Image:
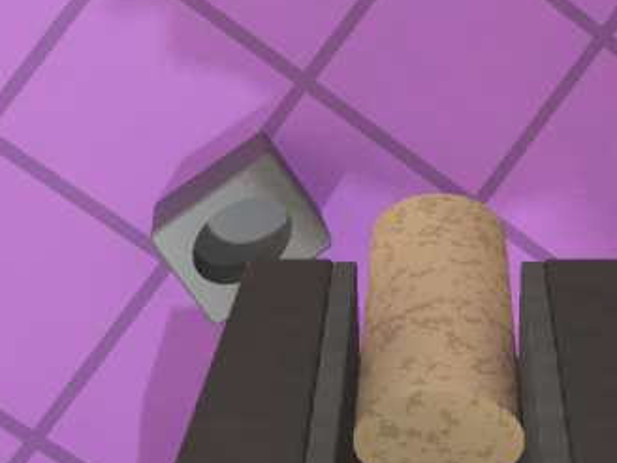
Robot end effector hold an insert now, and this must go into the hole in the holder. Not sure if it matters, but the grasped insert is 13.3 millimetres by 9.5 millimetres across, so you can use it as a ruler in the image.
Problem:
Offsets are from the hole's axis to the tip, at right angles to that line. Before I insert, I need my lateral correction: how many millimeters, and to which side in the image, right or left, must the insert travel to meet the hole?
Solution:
17.8 mm, left
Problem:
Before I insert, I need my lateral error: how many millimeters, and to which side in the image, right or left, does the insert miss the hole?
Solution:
17.8 mm, right
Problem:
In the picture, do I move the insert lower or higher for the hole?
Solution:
Move it lower in the picture.
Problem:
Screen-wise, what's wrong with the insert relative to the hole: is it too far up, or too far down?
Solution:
It's too far up on the screen.
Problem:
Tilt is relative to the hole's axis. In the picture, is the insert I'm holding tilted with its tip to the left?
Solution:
No
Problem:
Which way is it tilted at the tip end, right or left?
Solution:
right
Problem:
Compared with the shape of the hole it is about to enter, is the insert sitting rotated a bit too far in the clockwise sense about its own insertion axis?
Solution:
Yes
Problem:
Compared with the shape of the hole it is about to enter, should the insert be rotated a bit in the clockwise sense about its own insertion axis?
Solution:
No
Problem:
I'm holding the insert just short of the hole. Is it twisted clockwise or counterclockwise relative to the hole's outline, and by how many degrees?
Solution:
Clockwise, 32 degrees.
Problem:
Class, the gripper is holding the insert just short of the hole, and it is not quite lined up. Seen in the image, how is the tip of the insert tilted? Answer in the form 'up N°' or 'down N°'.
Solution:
up 17°
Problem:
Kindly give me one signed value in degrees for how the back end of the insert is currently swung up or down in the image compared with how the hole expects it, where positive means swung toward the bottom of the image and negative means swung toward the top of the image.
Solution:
+17°
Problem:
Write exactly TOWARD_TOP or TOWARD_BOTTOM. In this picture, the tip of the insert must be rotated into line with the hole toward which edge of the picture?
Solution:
TOWARD_BOTTOM
